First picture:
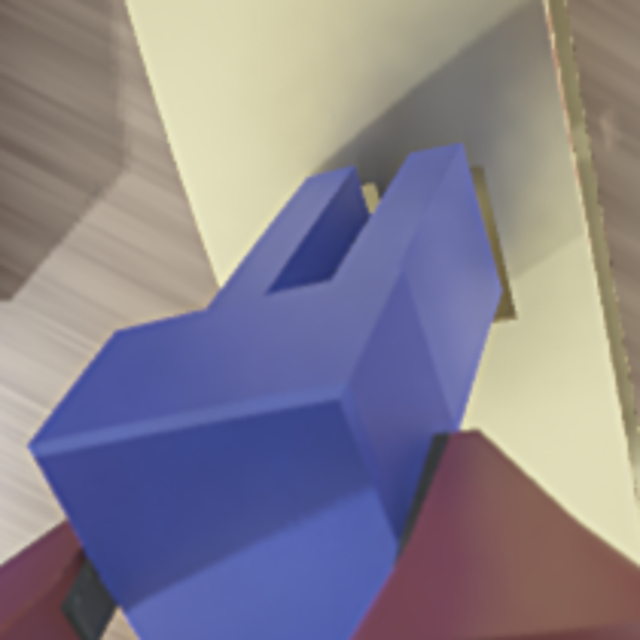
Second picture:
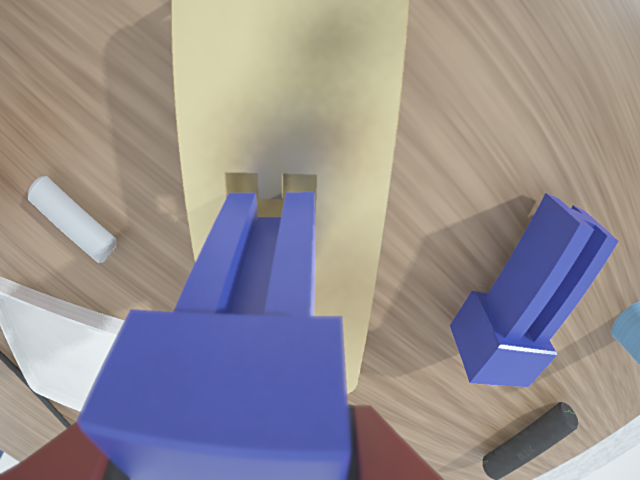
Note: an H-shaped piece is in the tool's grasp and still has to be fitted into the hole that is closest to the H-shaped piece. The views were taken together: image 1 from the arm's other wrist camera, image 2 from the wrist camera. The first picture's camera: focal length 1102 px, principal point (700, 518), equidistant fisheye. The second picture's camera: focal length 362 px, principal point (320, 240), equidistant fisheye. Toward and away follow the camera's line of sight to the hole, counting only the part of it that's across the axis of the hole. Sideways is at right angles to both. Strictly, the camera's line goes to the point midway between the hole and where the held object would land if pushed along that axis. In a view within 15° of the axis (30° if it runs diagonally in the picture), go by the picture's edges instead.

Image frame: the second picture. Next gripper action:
Twist the H-shaped piece 2 degrees clockwise, as seen from its tail end. Shift the H-shaped piece 2.1 mm to the left and 4.7 mm nearer to the camera. Then push it straight in.

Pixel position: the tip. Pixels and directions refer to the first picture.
(404, 233)

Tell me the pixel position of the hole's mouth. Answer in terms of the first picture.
(417, 257)

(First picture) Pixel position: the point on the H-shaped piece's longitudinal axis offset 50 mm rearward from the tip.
(323, 393)

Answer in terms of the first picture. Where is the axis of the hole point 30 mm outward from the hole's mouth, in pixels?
(379, 349)

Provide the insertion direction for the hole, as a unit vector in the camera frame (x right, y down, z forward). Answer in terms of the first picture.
[-0.03, -0.64, 0.77]

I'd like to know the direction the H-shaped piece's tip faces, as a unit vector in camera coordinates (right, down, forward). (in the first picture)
[-0.02, -0.62, 0.78]

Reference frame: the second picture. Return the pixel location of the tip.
(273, 229)

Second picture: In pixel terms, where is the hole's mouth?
(270, 215)

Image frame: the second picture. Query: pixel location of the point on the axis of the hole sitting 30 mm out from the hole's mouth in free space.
(256, 269)

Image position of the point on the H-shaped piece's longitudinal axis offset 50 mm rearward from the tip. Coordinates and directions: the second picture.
(250, 346)

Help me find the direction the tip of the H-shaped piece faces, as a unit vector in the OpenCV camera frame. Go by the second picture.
[0.00, -0.54, 0.84]

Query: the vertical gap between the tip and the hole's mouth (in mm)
0.7 mm

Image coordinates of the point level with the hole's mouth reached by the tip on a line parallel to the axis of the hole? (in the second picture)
(273, 228)

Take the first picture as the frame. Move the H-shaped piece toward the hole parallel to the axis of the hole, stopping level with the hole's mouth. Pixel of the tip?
(405, 232)
